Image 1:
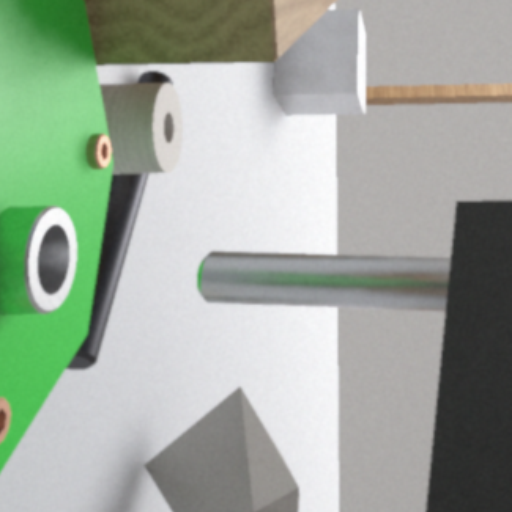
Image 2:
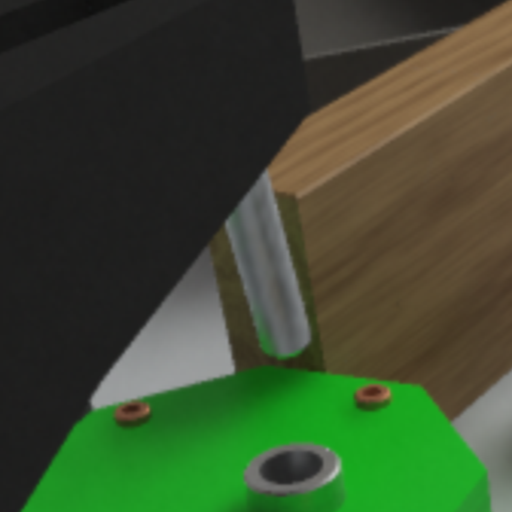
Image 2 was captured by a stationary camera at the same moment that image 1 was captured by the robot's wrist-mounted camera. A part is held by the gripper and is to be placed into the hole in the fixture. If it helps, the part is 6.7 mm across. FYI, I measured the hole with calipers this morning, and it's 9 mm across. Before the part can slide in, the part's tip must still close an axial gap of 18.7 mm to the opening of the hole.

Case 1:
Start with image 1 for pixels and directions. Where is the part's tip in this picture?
(203, 276)
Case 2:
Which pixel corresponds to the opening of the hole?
(54, 259)
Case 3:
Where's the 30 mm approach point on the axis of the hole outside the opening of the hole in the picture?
(289, 253)
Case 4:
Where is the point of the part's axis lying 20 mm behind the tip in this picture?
(356, 281)
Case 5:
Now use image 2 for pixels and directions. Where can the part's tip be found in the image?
(288, 347)
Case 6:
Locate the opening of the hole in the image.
(291, 467)
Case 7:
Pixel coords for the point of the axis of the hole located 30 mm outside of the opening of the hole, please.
(253, 263)
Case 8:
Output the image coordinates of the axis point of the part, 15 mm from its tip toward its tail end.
(259, 245)
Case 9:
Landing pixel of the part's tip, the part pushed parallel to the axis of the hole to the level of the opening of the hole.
(310, 470)
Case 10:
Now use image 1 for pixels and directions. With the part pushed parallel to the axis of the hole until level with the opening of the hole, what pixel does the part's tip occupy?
(58, 279)
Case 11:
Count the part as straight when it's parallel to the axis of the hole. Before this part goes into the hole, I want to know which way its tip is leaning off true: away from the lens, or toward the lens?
Away from the lens
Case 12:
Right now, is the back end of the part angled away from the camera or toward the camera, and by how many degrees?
Toward the camera, 6.3 degrees
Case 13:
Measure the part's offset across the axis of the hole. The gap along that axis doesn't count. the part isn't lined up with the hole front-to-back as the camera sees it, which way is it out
back, away from the camera
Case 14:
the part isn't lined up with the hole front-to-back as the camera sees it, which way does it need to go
forward, toward the camera
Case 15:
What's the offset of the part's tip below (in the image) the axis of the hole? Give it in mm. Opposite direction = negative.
2.6
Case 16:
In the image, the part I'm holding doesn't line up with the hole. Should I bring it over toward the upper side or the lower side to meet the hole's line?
upper
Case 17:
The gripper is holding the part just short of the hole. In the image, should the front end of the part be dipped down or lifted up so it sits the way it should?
down
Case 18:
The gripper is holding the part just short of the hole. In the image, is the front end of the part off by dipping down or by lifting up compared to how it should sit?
up
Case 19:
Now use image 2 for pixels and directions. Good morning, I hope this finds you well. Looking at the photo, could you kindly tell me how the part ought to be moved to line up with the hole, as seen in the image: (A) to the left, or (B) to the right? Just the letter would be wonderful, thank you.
A
